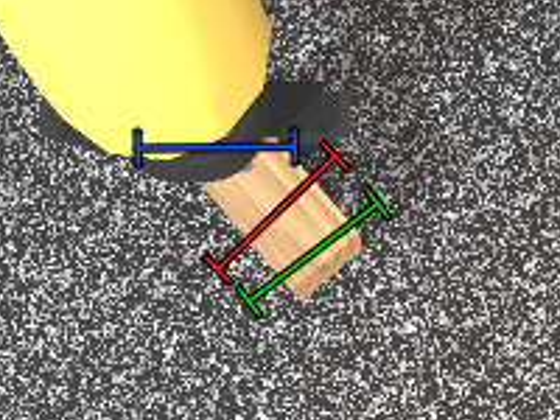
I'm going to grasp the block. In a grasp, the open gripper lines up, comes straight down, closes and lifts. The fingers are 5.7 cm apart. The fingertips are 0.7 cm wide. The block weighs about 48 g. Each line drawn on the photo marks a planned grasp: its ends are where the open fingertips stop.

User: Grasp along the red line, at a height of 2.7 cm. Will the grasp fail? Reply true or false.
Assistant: false
